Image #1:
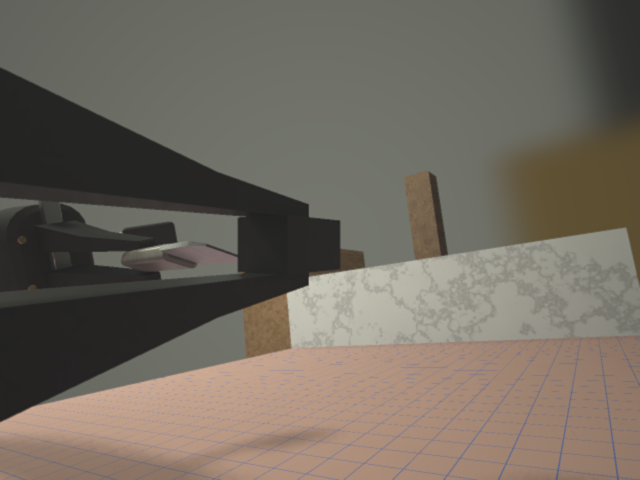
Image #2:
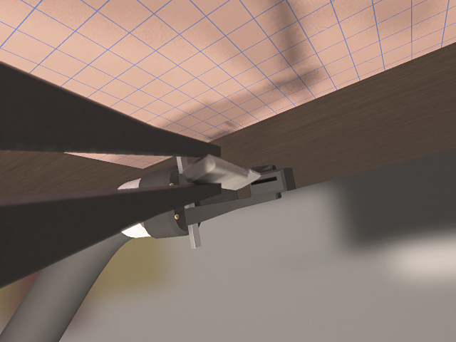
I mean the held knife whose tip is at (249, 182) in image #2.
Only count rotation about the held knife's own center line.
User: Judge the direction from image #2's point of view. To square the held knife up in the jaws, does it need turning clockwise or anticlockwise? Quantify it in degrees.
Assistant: 29° clockwise
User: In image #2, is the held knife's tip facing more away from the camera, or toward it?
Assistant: Away
